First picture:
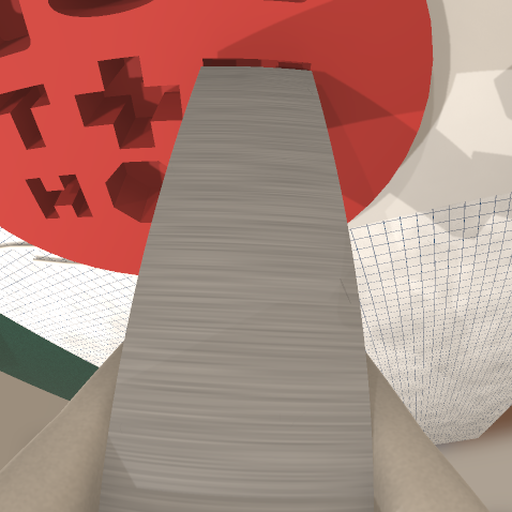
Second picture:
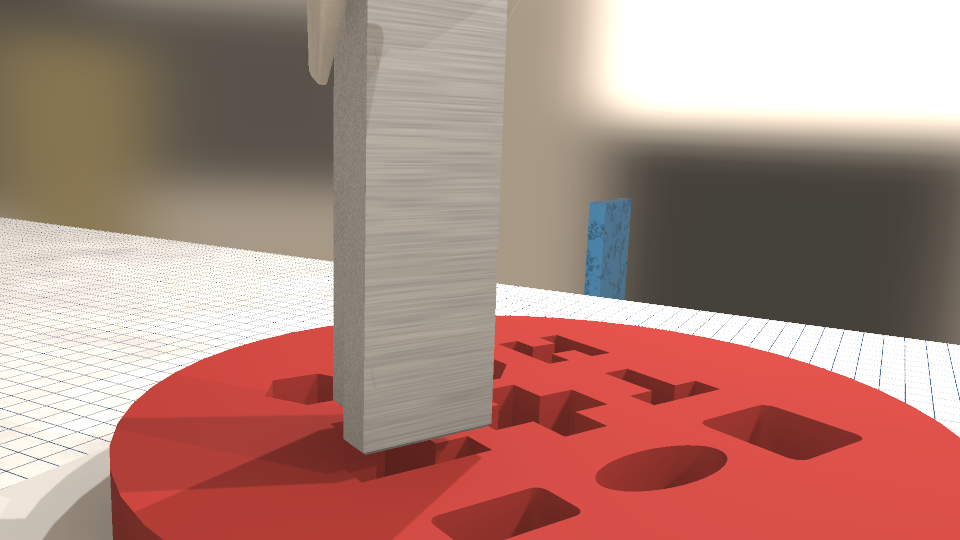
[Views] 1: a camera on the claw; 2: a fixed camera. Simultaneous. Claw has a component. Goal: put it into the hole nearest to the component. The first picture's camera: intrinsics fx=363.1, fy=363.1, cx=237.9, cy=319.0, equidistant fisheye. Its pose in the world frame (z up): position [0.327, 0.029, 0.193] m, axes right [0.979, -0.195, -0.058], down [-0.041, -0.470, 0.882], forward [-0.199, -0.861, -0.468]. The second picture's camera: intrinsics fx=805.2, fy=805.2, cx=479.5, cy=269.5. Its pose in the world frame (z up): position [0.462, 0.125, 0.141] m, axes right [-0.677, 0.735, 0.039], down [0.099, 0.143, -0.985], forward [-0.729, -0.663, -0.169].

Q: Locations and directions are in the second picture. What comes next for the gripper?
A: It's lined up and straight, so push it straight in.

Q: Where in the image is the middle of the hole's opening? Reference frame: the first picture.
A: (255, 103)

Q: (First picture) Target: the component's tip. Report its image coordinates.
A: (254, 110)

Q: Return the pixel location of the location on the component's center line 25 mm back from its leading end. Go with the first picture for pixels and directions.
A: (253, 142)

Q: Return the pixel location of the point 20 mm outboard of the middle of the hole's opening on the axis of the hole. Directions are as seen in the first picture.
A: (254, 126)

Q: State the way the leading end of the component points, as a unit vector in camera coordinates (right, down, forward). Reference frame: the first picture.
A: [0.05, -0.88, 0.47]

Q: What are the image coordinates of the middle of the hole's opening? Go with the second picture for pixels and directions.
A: (392, 440)

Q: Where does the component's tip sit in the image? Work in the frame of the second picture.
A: (393, 418)

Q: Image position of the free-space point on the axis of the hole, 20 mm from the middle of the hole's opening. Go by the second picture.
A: (393, 375)

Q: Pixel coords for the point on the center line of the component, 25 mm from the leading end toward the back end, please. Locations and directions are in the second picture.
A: (394, 335)

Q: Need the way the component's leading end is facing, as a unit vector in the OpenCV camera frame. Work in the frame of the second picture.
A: [-0.03, 0.98, 0.17]

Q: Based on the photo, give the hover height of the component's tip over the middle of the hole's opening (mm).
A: 7

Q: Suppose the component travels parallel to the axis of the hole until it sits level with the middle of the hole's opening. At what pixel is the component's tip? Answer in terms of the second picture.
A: (392, 440)

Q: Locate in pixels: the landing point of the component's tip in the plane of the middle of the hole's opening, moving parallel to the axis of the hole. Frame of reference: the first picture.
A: (255, 103)
